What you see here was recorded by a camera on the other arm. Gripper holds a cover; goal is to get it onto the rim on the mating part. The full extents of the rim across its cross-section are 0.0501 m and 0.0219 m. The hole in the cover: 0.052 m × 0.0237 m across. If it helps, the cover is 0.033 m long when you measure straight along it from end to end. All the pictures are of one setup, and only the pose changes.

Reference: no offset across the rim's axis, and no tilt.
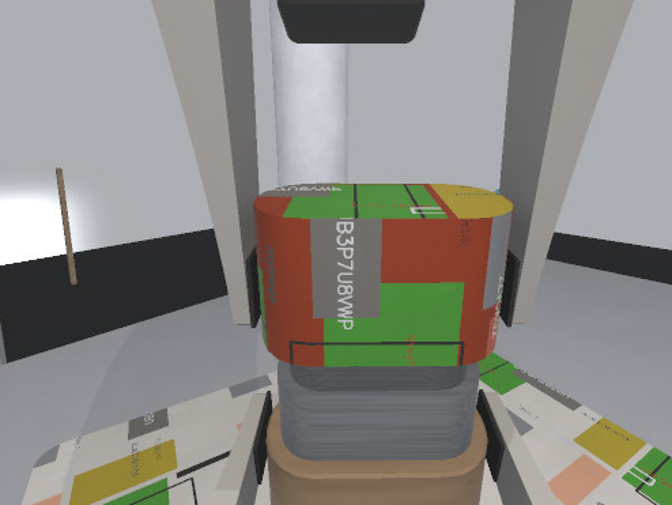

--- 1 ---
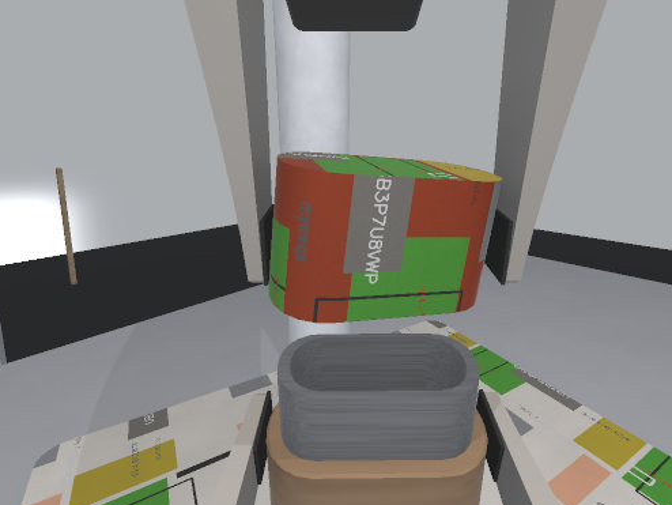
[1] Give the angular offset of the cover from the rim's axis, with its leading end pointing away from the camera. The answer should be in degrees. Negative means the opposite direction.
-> -2
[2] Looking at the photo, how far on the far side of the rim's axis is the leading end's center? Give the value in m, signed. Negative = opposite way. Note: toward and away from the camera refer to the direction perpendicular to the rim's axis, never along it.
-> +0.0083
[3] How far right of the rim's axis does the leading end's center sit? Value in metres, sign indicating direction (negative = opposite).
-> -0.0009
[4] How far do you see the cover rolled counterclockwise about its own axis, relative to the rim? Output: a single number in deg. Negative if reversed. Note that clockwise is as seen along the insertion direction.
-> +17
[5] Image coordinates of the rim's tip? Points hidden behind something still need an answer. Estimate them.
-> (377, 361)
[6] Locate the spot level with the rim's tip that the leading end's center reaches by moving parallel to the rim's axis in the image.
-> (375, 339)
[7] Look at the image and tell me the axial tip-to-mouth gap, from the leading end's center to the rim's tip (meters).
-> 0.0155 m

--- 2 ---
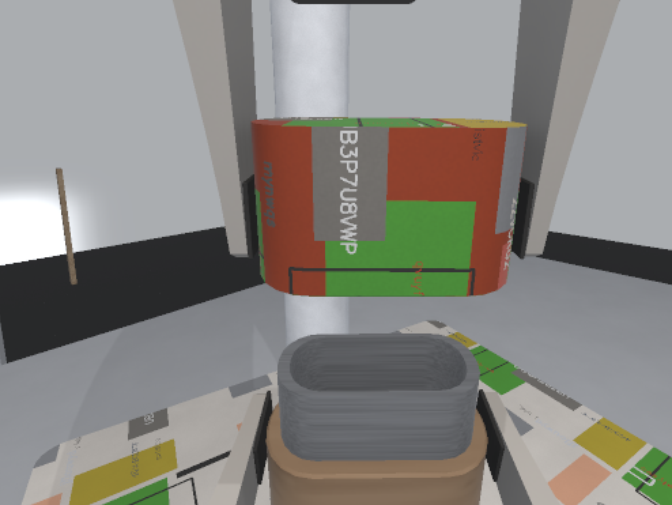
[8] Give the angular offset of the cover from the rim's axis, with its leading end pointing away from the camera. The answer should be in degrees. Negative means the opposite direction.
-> 0
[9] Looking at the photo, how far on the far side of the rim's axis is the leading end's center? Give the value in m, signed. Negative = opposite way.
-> -0.0002
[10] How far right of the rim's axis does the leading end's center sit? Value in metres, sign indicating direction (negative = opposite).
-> +0.0006
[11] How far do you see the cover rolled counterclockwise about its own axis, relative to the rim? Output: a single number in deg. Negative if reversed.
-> 0
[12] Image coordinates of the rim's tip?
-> (377, 361)
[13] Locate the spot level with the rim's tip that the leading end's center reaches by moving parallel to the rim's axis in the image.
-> (380, 361)
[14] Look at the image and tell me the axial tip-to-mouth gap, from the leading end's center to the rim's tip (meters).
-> 0.0265 m

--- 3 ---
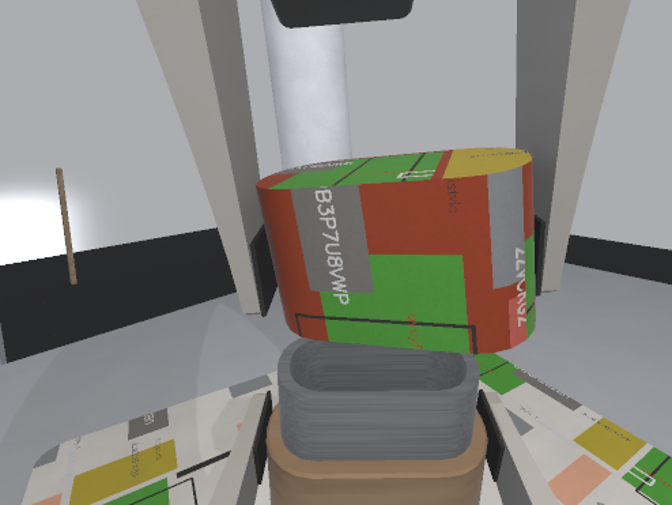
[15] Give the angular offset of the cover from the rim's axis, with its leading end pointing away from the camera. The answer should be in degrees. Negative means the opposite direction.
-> 0
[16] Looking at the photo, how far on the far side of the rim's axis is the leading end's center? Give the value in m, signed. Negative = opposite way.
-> -0.0037
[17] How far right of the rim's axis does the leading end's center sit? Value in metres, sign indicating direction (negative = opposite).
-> +0.0051
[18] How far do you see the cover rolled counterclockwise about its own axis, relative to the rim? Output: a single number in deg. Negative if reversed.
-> -19
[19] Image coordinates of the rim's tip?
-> (377, 361)
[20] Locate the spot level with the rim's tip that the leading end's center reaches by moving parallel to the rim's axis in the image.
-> (398, 373)
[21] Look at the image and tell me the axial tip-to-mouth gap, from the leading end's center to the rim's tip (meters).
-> 0.0180 m

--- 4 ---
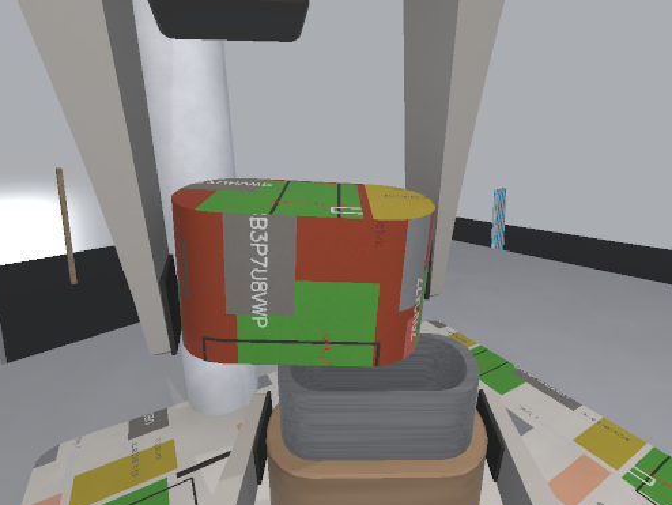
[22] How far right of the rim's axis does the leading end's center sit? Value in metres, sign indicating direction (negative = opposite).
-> -0.0181
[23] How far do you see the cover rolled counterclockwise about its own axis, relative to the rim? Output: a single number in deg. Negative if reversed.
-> +2
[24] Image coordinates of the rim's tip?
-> (377, 361)
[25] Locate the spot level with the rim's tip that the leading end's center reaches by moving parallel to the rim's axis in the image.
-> (305, 362)
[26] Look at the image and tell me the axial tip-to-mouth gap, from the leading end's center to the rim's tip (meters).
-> 0.0104 m

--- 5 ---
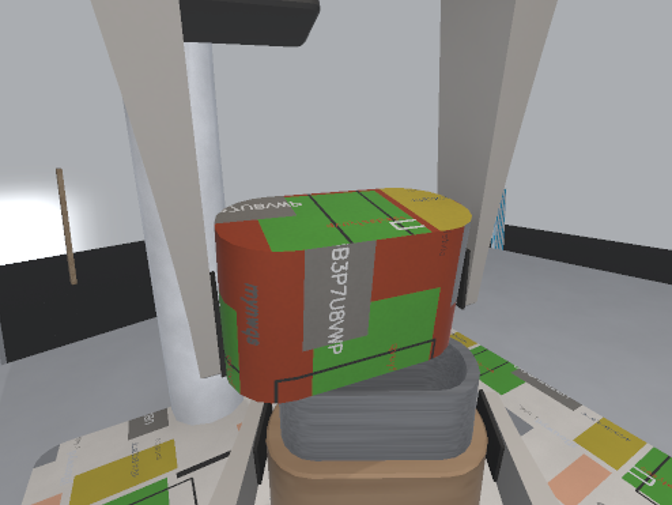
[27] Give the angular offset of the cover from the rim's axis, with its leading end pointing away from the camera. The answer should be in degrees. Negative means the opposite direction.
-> +3
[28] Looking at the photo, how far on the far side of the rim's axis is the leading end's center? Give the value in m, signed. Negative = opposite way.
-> -0.0013
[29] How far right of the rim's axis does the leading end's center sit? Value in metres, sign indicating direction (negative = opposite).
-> -0.0084
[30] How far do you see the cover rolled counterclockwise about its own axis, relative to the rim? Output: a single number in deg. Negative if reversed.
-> +23
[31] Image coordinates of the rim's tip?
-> (377, 361)
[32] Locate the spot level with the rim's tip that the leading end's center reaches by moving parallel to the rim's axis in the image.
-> (344, 364)
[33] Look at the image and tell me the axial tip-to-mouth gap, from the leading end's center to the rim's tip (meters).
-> 0.0077 m

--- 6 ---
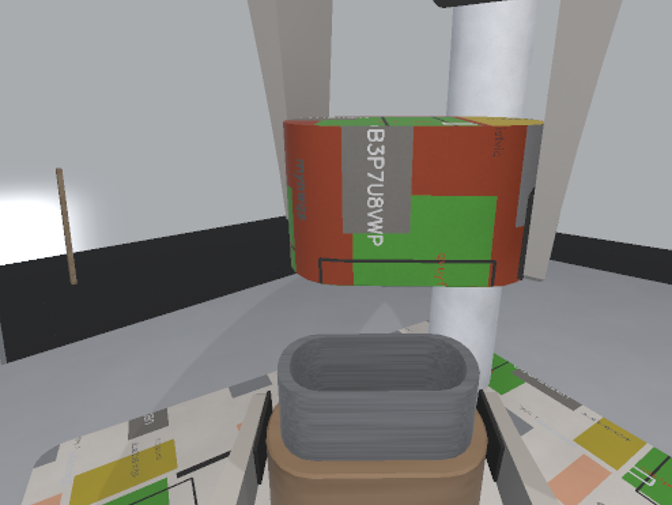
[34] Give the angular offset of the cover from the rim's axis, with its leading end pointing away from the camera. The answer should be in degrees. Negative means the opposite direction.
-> 0
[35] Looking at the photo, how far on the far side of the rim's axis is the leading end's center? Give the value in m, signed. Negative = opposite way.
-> +0.0045
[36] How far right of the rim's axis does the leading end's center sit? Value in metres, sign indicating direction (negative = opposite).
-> +0.0061
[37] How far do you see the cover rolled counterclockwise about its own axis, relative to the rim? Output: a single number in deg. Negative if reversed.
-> -2
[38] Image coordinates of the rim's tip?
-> (377, 361)
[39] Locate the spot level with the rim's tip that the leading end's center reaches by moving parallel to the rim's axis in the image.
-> (401, 351)
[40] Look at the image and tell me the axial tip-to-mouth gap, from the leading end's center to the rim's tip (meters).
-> 0.0265 m

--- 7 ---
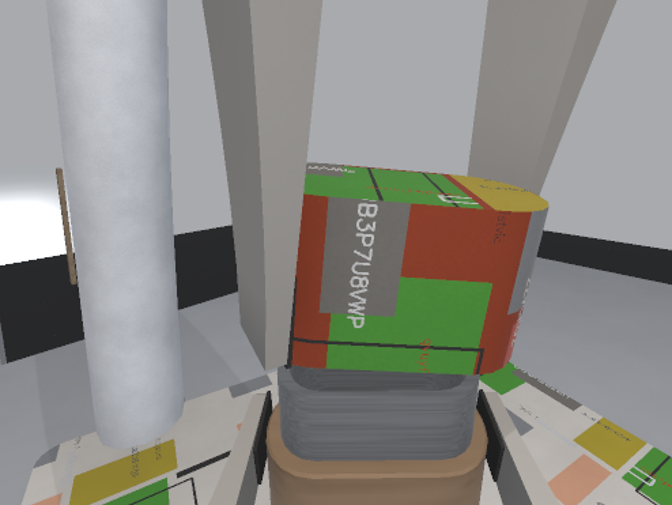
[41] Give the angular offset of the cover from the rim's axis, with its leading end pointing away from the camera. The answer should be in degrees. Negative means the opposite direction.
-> 0
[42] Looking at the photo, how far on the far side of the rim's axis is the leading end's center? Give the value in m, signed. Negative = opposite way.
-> -0.0074
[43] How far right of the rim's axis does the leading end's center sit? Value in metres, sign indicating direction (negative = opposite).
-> +0.0011
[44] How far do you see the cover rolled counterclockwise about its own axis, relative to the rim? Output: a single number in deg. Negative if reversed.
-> +2
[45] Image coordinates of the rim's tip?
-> (377, 361)
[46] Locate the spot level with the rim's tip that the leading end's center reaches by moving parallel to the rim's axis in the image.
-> (381, 383)
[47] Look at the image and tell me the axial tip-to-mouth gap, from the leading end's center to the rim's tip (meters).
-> 0.0152 m
